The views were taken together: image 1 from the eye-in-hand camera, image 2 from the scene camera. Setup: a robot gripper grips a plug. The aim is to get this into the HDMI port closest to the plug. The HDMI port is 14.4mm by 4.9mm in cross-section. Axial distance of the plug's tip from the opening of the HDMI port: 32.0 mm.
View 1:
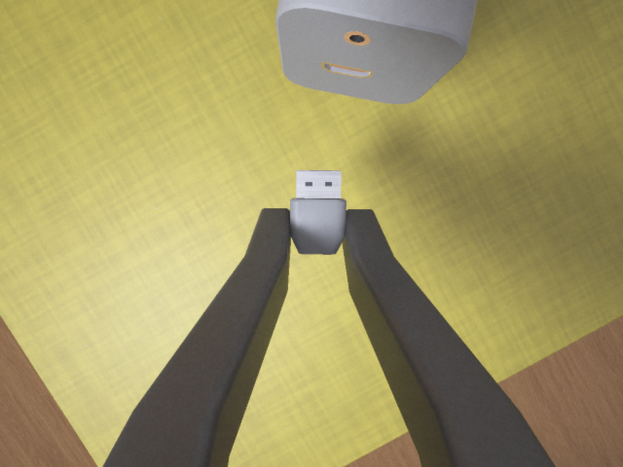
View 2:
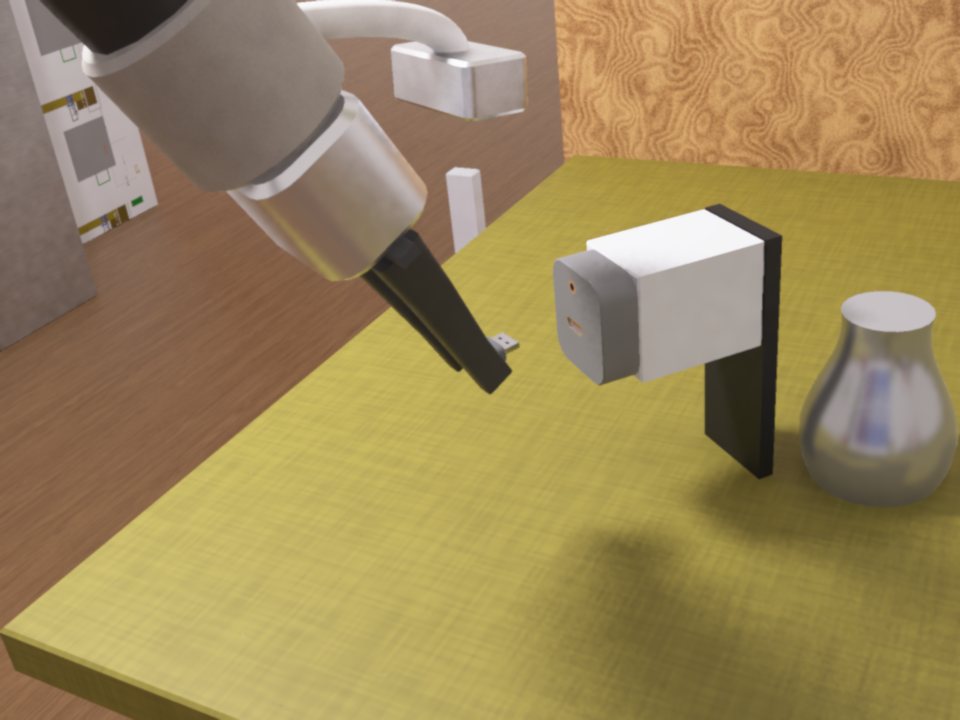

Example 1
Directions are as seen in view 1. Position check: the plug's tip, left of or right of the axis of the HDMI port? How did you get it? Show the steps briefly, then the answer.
Tip at (318, 170), HDMI port at (346, 70)
Gap along the axis ≈ 32.0 mm
Pushed straight in, it lands at (337, 68)
Its miss has a component of 9.8 px left
Scale that way ≈ 3.19 px/mm
Offset = 9.8 / 3.19 = 3.1 mm
=> left

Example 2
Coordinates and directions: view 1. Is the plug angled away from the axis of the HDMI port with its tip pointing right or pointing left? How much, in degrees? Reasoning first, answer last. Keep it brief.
Tip at (318, 170)
20 mm back along its center line: (317, 232)
If it were straight, that would be at (307, 232)
The difference has a component of 10.0 px right
At about 3.08 px/mm, that's 10.0 / 3.08 = 3.2 mm
Its back end leans asin(3.2 / 20) = 9° that way, so its tip points left
=> left, 9°

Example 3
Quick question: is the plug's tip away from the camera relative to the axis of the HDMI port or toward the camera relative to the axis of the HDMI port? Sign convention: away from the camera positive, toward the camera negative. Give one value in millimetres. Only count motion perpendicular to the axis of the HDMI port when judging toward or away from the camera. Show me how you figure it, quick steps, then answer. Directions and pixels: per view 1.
View 1: tip at (318, 170), HDMI port at (346, 70)
View 2: tip at (511, 341), HDMI port at (574, 326)
Let g be the gap along the axis, d the offset away from view 1's camera, and s the offset to the right in view 1
s ≈ -3.1 mm
In view 1 it looks 29.6 mm out along the axis: 0.93 g + 0.36 d = 29.6
In view 2 it looks -1.9 mm across the axis (down is positive): 0.88 d + 0.47 s = -1.9
Solving: g = 32.0 mm, d = -0.5 mm
=> -0.5

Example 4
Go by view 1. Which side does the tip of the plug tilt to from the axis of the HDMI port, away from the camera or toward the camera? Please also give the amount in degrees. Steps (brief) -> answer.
If it were straight, the plug would be seen about 84° from end-on
It's seen about 89° from end-on
Its back end leans 89 - 84 = 5° away from the camera, so its tip points toward the camera
=> toward, 5°
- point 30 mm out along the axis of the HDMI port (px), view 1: (329, 166)
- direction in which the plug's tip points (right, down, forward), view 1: [0.01, -0.99, -0.16]
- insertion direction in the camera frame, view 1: [0.18, -0.98, -0.07]
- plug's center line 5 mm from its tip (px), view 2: (503, 345)
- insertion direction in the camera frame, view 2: [0.92, -0.27, 0.29]
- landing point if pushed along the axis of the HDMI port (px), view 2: (571, 323)
